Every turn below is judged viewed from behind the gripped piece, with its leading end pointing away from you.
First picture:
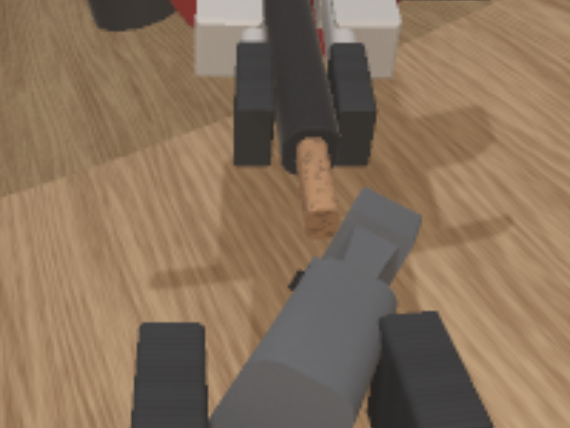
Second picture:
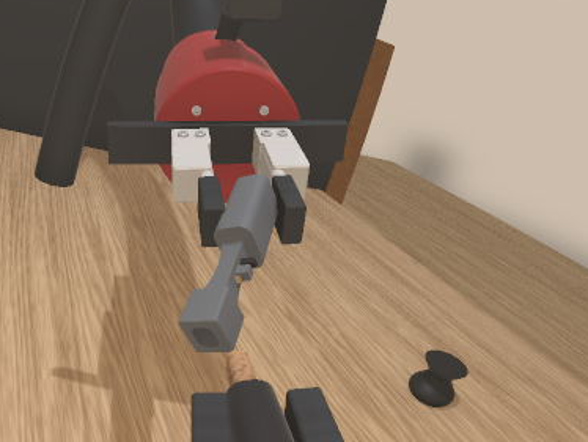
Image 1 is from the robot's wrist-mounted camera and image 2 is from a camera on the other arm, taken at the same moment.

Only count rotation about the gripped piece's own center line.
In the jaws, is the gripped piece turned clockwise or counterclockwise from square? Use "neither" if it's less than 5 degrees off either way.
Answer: Clockwise
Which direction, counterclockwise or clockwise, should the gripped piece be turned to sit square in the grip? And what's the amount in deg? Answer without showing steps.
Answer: Counterclockwise, 26 degrees
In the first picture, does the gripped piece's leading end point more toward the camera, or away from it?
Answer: Away
